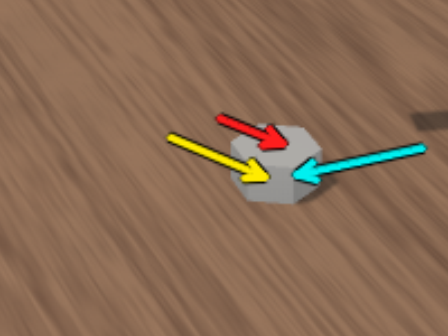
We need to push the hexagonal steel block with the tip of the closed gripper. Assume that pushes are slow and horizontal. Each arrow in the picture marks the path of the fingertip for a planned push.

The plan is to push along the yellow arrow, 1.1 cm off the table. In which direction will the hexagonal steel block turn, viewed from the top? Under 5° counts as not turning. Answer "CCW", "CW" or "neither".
CCW
